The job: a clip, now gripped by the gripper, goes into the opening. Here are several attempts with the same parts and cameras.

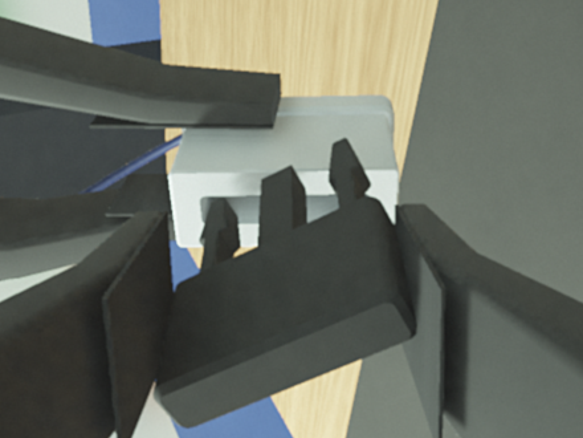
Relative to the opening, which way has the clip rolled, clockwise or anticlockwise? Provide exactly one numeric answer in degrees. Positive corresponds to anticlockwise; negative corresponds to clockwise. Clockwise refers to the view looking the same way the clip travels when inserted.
27
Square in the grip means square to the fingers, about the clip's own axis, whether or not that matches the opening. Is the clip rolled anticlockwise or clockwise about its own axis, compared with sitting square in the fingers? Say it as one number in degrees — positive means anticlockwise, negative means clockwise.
27
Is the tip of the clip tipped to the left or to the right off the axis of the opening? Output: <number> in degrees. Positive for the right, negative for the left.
-2
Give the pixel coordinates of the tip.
(283, 182)
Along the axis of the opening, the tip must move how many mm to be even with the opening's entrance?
1.3 mm

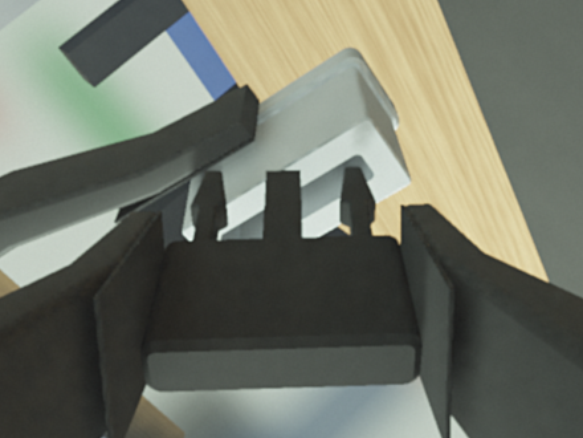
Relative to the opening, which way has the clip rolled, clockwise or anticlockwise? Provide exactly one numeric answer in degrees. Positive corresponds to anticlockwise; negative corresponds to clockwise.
-32
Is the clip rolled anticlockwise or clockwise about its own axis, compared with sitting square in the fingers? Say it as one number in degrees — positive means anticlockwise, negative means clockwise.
0
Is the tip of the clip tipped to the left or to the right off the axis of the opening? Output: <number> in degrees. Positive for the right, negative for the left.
1
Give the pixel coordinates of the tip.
(283, 182)
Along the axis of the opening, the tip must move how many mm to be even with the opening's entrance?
2.1 mm

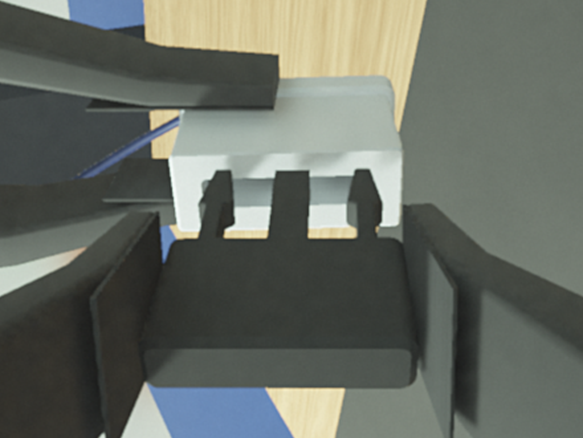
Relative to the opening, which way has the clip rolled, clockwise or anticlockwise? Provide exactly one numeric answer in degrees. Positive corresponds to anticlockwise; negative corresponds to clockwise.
0
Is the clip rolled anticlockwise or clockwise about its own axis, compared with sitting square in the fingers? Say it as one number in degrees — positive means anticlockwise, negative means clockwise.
0
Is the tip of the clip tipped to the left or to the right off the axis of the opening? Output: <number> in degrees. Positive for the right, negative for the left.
3
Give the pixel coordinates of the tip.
(293, 182)
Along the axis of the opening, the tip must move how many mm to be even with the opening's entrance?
1.3 mm

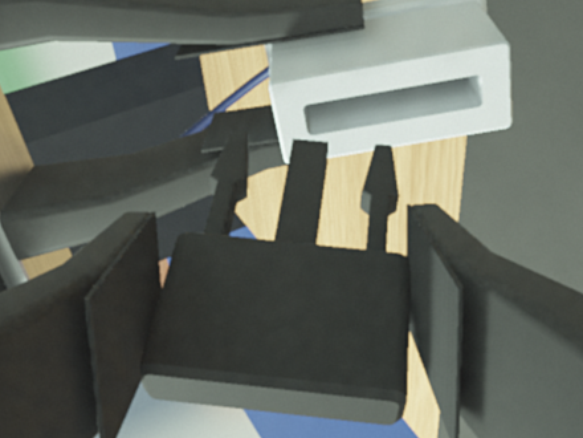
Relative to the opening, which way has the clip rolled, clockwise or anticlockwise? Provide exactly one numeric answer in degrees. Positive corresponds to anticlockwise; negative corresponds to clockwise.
-12
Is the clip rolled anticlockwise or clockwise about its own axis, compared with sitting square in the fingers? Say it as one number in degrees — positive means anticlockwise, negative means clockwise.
-2
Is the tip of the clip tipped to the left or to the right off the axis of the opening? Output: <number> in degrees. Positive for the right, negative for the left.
11
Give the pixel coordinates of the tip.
(310, 149)
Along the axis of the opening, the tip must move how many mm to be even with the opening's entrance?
5.8 mm

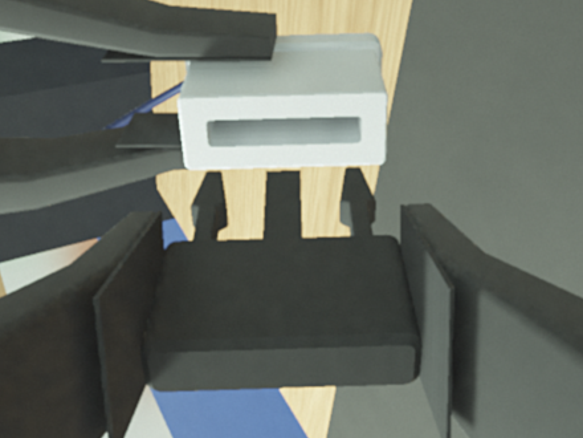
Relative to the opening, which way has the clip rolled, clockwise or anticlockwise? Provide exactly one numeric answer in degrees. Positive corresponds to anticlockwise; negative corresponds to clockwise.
0
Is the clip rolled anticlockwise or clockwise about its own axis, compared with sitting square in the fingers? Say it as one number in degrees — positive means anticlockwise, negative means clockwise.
0
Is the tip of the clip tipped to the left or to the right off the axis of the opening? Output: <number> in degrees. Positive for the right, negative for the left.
0
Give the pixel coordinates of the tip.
(283, 182)
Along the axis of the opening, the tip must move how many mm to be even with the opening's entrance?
19.5 mm

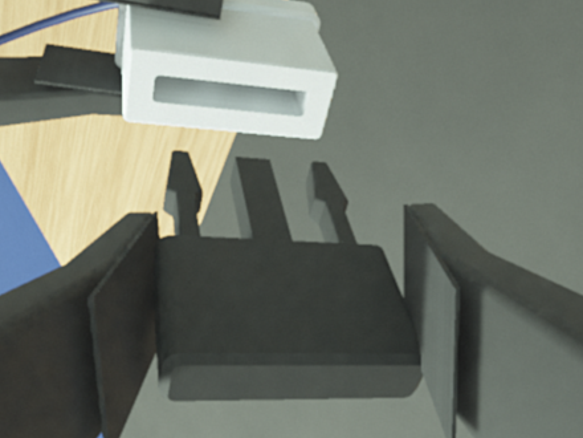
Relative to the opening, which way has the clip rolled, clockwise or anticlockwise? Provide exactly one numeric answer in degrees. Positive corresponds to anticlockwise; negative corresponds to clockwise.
0
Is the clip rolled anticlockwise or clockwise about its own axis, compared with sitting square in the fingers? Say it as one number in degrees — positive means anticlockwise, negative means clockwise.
-14
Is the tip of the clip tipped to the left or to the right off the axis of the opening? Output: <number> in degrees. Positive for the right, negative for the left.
0
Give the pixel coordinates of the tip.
(249, 169)
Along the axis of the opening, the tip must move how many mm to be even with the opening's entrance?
23.9 mm

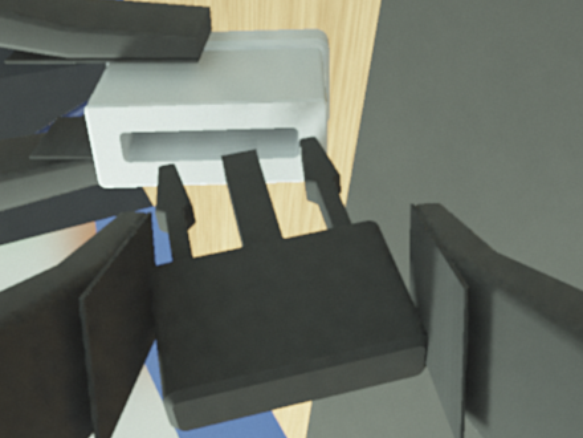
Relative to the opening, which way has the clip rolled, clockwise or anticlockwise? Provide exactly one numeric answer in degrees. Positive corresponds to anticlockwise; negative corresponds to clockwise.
3
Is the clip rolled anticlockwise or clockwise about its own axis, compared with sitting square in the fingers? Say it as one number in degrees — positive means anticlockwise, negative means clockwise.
2
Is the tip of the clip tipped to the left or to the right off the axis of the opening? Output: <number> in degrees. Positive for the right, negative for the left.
-14
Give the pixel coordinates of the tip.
(239, 162)
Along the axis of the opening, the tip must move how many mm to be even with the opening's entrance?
3.3 mm

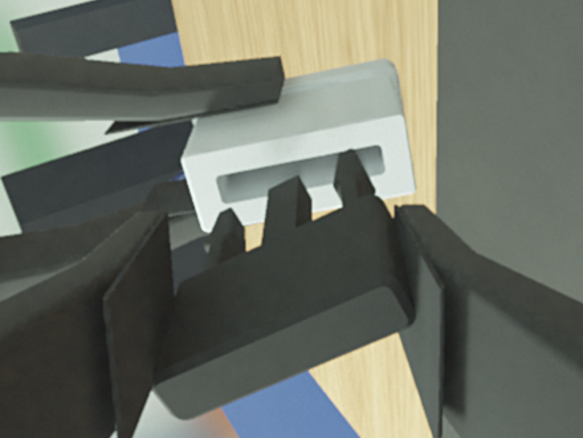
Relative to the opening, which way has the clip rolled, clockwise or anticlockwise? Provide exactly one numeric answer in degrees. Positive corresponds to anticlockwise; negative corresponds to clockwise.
16
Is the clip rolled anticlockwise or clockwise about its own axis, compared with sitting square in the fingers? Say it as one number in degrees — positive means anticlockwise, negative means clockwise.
27
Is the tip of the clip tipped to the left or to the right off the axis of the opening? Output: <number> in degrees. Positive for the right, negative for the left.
1
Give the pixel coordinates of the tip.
(290, 192)
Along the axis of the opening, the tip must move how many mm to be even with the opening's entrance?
4.8 mm
